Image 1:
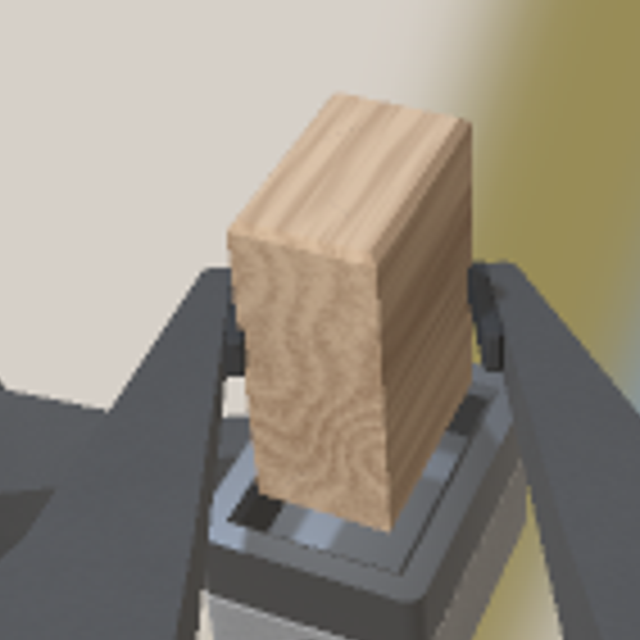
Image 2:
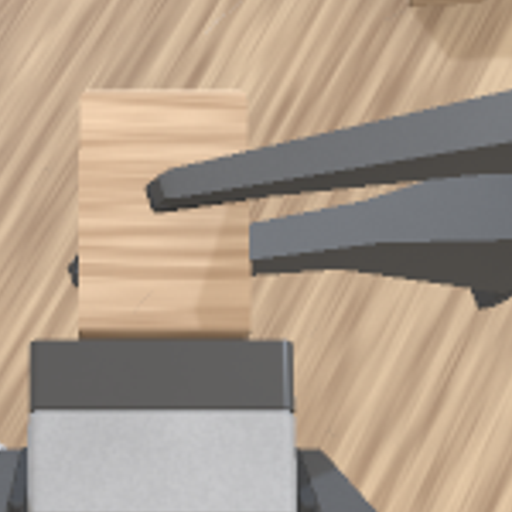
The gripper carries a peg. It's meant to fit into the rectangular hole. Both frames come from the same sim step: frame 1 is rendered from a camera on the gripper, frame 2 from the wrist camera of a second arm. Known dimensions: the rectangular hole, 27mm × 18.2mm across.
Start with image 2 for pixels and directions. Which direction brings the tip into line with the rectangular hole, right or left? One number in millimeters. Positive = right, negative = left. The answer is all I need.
-1
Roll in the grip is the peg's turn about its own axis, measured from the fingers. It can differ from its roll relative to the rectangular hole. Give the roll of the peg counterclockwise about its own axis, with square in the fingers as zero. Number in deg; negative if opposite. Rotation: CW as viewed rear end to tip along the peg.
-25.2
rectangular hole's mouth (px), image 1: (368, 452)
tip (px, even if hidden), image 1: (369, 440)
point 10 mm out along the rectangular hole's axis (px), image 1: (363, 387)
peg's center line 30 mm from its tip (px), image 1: (356, 224)
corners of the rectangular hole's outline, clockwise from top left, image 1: (343, 353), (489, 392), (397, 566), (238, 517)
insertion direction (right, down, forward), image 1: [0.04, 0.77, 0.63]
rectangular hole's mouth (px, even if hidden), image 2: (159, 368)
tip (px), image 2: (163, 351)
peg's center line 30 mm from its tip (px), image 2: (162, 156)
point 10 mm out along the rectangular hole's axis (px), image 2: (159, 301)
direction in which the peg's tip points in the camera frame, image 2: [0.00, 0.98, -0.21]
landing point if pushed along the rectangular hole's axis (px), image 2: (163, 369)
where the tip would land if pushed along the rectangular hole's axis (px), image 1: (370, 457)
